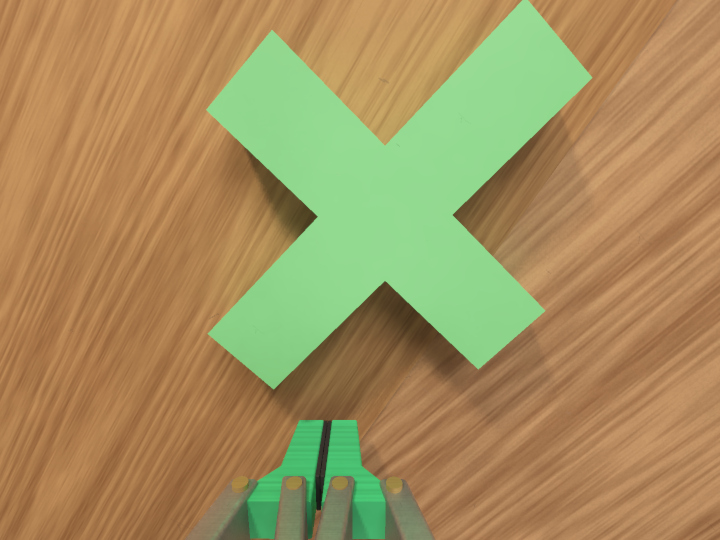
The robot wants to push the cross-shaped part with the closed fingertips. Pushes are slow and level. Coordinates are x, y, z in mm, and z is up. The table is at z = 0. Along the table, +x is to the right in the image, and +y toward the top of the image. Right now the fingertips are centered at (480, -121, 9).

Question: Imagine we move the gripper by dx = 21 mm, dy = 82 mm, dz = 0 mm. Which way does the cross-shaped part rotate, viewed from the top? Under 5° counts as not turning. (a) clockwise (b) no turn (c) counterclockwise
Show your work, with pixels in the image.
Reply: The push goes from (328, 435) to (388, 208).
In the image, it goes mostly up.
The center of mass is at (383, 212).
The push's line passes through the center of mass.
Pushing up, through the center of mass, slides it with almost no turn.
Answer: b

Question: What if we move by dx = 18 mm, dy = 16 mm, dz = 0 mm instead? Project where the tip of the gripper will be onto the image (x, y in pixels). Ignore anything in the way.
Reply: (377, 396)
